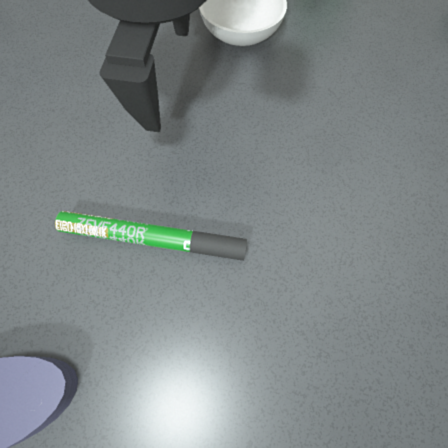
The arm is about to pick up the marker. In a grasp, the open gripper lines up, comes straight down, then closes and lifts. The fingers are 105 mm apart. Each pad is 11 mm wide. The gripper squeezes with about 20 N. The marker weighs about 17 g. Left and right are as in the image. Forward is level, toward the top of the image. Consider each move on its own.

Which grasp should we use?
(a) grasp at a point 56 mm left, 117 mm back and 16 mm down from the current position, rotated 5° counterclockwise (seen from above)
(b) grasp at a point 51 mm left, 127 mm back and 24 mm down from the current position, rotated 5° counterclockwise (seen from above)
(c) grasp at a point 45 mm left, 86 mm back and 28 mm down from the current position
(b)

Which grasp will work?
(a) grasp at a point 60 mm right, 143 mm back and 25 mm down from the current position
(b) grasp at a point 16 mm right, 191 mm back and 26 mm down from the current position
(a)

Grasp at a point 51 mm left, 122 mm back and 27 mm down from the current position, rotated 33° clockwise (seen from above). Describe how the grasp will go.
A finger catches its edge, and pushes it aside.
